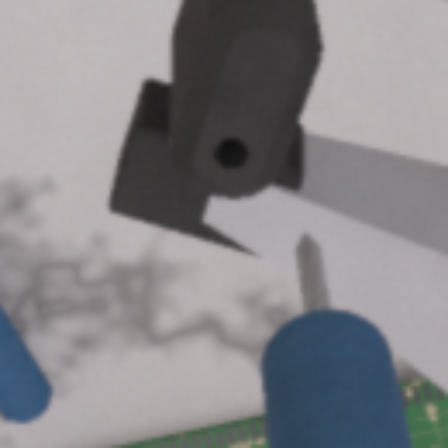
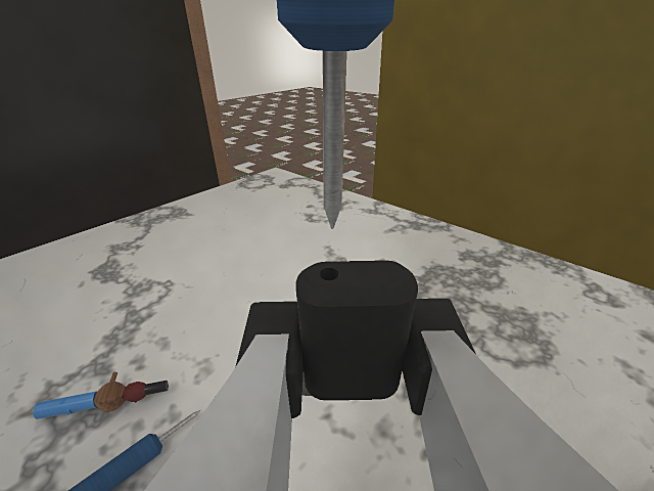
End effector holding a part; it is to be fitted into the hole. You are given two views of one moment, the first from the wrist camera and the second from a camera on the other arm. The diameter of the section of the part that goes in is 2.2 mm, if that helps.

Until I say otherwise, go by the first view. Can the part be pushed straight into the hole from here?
Not yet. Move the part 6 mm left and 2 mm towards the camera. Then guide it straight in.
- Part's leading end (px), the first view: [305, 233]
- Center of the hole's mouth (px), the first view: [231, 153]
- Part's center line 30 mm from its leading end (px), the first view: [336, 426]
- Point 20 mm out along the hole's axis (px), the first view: [237, 260]
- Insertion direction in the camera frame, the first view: [0.00, -0.46, 0.89]
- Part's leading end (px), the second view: [332, 228]
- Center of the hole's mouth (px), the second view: [329, 274]
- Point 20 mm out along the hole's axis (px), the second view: [327, 154]
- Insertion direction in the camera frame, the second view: [0.01, 0.79, 0.61]
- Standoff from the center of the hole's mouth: 13 mm
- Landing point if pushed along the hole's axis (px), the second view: [332, 300]
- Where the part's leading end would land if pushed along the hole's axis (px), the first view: [296, 167]
